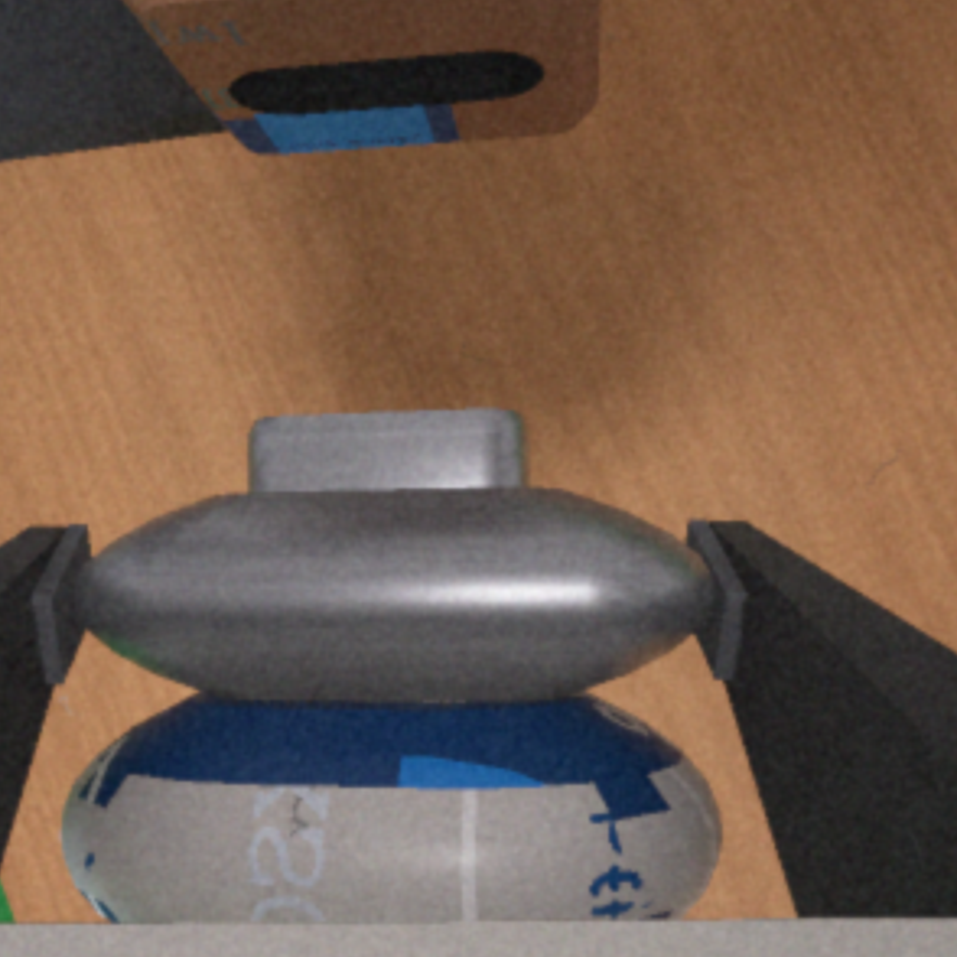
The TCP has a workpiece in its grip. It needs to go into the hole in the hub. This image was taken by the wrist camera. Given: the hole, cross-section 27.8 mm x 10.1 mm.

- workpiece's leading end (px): (386, 418)
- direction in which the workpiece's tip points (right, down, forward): [-0.01, -1.00, 0.07]
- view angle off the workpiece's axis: 82 deg
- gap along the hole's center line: 2.82 cm
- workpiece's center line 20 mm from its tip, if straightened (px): (388, 634)
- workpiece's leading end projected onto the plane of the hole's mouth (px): (384, 122)
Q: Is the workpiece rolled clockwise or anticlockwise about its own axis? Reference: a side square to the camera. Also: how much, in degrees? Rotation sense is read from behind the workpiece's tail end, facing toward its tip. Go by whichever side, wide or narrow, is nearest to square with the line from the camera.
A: 9 deg anticlockwise
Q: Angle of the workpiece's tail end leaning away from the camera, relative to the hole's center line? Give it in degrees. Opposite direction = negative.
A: 0
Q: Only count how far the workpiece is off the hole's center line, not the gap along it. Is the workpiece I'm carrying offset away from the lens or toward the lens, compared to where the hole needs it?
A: It's offset away from the lens.
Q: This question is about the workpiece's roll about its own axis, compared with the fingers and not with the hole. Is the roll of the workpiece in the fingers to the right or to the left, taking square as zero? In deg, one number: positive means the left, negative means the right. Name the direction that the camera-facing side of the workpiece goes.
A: 9
